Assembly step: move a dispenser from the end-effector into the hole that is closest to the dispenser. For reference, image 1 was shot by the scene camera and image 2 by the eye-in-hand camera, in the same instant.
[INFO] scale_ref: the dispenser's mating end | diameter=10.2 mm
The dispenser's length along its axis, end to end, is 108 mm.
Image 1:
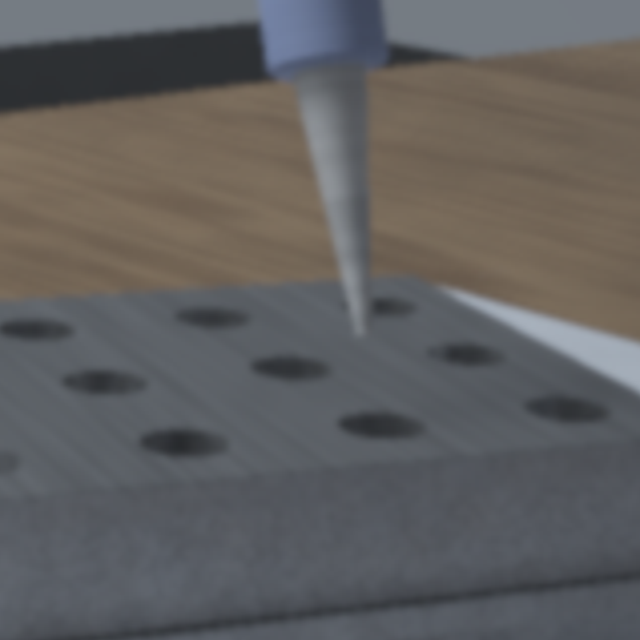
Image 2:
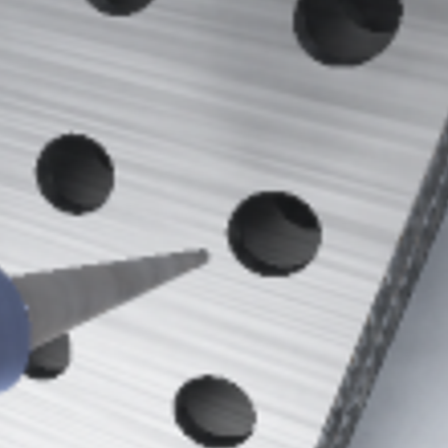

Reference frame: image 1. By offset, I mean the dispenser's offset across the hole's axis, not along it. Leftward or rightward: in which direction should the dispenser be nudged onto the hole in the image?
Rightward
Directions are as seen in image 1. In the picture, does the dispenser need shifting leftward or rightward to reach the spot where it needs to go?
It needs shifting rightward.
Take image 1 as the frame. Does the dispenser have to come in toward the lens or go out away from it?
in
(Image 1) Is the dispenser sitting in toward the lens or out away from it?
out
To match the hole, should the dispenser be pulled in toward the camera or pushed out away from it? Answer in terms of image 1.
Pulled in
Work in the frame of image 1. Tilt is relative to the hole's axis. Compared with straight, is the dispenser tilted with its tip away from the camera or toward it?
It's tilted with its tip toward the camera.
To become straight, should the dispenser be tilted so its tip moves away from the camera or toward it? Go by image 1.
It should be tilted so its tip moves away from the camera.
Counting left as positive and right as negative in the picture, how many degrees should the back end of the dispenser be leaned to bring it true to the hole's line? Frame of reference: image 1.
-11°
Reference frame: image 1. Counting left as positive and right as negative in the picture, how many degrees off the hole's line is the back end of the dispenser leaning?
11°
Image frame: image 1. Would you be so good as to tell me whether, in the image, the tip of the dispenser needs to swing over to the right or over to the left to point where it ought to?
It needs to swing 11° over to the left.
